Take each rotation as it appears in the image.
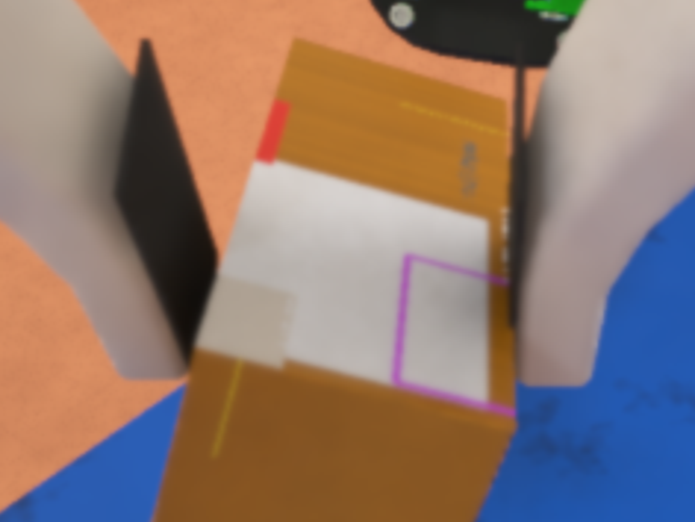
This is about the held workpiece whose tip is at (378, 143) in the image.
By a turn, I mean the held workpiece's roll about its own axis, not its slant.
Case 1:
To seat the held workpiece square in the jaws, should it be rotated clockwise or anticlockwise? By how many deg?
Anticlockwise, 17.1°
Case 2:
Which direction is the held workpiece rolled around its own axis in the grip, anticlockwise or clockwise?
Clockwise
